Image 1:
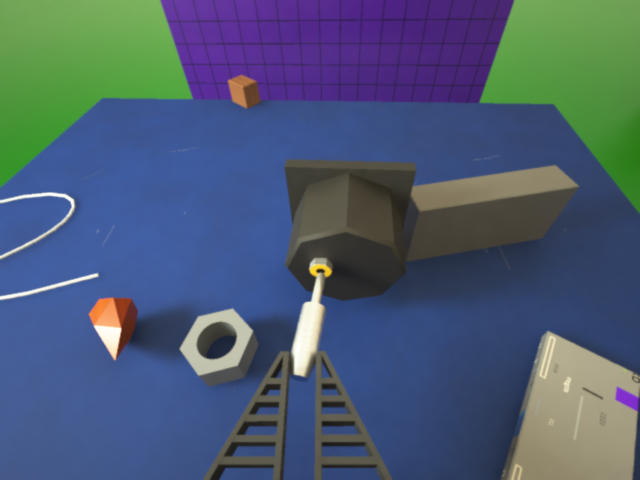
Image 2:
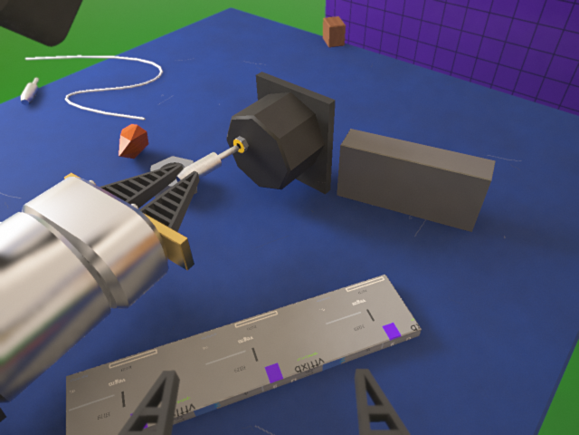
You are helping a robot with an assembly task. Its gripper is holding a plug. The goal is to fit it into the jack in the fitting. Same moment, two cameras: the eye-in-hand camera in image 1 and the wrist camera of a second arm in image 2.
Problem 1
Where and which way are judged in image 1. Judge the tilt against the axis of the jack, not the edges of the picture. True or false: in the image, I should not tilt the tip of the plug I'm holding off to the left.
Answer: False
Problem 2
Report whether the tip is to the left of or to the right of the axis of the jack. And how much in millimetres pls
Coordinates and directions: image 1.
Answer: 1 mm right
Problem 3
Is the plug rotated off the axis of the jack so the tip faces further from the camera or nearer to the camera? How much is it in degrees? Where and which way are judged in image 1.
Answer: 1 degree nearer
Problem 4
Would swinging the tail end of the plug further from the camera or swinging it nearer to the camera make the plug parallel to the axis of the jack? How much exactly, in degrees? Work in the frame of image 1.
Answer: 1 degree nearer
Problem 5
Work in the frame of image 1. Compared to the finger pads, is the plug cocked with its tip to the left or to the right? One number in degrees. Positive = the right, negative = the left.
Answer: 10
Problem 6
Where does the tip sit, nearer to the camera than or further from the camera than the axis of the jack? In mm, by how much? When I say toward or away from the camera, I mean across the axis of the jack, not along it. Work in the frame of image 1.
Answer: 0 mm
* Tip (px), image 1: (321, 274)
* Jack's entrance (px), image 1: (320, 271)
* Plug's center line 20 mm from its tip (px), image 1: (313, 312)
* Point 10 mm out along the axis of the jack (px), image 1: (318, 289)
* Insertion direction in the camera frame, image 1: [0.09, -0.75, 0.65]
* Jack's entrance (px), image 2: (238, 146)
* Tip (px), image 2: (237, 147)
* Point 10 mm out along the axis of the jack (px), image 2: (228, 153)
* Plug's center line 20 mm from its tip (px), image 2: (214, 160)
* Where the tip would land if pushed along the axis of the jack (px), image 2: (239, 146)
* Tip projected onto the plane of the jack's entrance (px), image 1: (322, 271)
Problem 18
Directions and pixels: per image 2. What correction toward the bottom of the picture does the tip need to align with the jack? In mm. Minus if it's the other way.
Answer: 0
